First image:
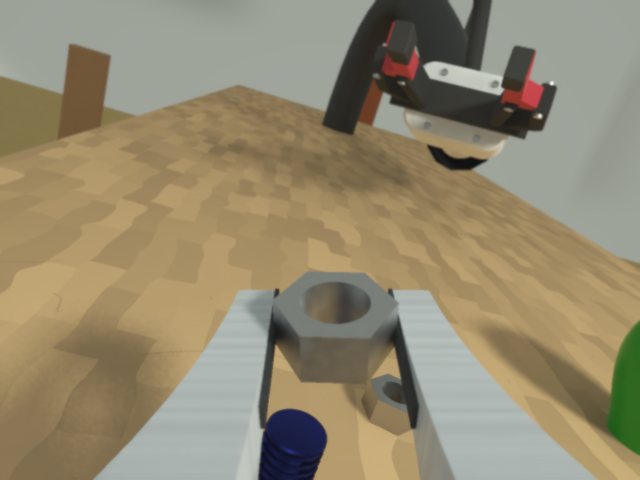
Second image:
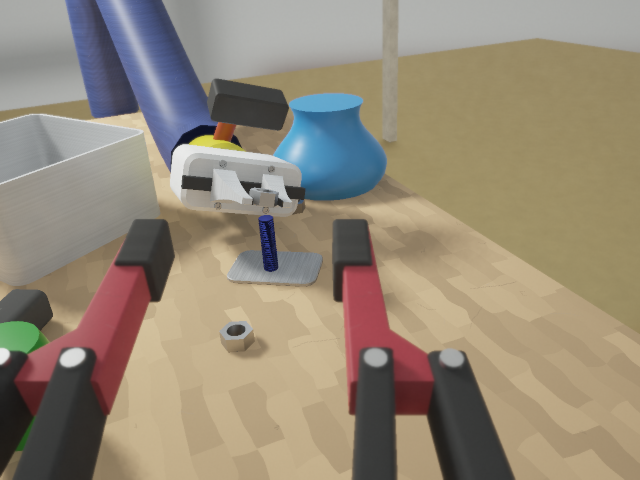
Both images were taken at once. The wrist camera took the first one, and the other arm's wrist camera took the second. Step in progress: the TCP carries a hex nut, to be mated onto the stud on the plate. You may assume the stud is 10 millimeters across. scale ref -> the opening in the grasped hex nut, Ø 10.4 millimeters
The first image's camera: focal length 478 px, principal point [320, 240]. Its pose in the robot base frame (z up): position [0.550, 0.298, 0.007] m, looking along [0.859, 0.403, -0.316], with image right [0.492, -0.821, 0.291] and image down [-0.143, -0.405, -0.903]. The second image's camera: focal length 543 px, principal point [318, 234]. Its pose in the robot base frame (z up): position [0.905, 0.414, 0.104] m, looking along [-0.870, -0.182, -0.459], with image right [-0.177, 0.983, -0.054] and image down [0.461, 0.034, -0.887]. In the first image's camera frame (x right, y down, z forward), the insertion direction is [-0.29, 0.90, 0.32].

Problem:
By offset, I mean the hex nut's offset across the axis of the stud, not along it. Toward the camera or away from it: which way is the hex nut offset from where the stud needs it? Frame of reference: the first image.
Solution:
Away

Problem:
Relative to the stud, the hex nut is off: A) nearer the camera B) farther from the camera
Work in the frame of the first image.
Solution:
B

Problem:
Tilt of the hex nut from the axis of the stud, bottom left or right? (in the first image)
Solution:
Right

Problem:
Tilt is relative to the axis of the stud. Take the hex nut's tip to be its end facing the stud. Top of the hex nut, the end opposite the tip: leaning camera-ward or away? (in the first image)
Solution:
Camera-ward

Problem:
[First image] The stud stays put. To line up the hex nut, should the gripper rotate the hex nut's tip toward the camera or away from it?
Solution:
Rotate the tip 13° toward the camera.
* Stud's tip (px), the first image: [297, 429]
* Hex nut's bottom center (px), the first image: [334, 346]
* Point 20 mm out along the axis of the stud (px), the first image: [337, 316]
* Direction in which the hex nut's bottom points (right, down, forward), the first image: [0.00, 0.88, 0.48]
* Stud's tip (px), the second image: [265, 217]
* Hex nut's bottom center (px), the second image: [262, 204]
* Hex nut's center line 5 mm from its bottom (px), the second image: [263, 196]
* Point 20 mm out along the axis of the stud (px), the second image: [262, 188]
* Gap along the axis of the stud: 12 mm
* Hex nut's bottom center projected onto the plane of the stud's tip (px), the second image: [264, 222]
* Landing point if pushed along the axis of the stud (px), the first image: [312, 408]
